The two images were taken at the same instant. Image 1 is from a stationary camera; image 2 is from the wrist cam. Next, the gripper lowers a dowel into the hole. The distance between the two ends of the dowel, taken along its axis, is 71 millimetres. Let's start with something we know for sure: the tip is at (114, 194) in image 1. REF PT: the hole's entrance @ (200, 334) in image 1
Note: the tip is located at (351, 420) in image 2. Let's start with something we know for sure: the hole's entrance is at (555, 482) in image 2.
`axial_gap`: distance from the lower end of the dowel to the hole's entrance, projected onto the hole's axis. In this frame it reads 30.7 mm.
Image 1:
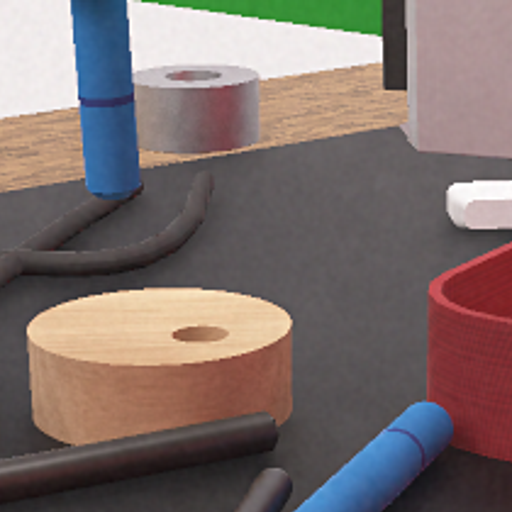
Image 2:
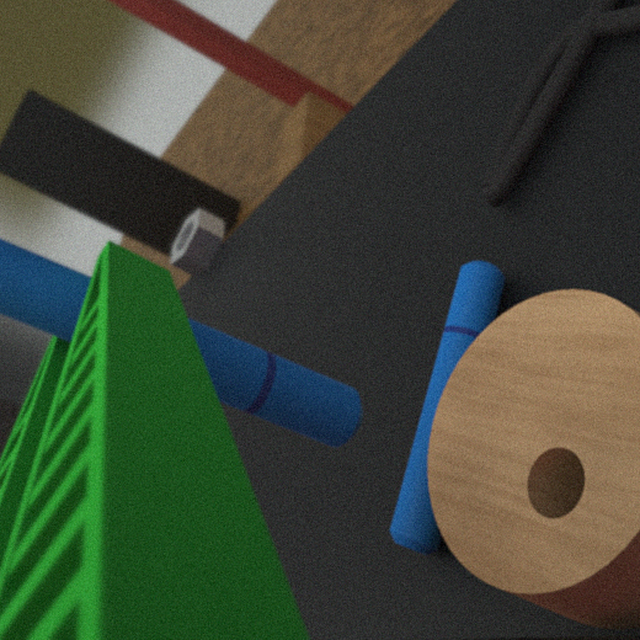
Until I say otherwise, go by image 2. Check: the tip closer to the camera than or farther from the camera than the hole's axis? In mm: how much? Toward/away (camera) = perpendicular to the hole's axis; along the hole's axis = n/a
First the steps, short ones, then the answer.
Image 2: tip at (351, 420), hole at (555, 482)
Image 1: tip at (114, 194), hole at (200, 334)
Let g be the gap along the axis, d the offset away from image 2's camera, and s the offset downward in image 2
s ≈ 5.4 mm
In image 2 it looks 33.0 mm out along the axis: 0.71 g + 0.7 d - 0.02 s = 33.0
In image 1 it looks -16.3 mm across the axis (right is positive): -1.0 d - 0.06 s = -16.3
Solving: g = 30.9 mm, d = 16.0 mm
=> 16.0 mm farther
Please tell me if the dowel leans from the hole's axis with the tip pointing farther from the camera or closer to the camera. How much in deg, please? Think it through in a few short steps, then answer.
If it were straight, the dowel would be seen about 59° from end-on
It's seen about 61° from end-on
Its back end leans 61 - 59 = 2° farther from the camera, so its tip points closer to the camera
=> 2° closer
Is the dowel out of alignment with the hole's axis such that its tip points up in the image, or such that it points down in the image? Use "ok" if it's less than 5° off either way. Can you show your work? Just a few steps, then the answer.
Tip at (351, 420)
50 mm back along its center line: (95, 315)
If it were straight, that would be at (101, 304)
The difference has a component of 12.7 px down in the image
At about 6.25 px/mm, that's 12.7 / 6.25 = 2.0 mm
Its back end leans asin(2.0 / 50) = 2° that way, so its tip points up in the image
=> ok
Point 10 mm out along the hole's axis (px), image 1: (198, 287)
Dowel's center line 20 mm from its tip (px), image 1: (106, 94)
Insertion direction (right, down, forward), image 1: [0.02, 0.91, 0.40]
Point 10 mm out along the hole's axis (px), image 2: (510, 460)
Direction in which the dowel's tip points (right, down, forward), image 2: [0.88, 0.41, 0.23]
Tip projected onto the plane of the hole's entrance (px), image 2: (482, 481)
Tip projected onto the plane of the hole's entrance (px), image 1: (121, 342)
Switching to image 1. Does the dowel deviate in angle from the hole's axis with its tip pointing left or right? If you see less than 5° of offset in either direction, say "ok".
ok
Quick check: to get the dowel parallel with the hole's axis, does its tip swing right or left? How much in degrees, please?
2° left
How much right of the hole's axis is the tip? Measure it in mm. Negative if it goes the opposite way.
-16.4
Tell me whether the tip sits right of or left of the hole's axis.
Left
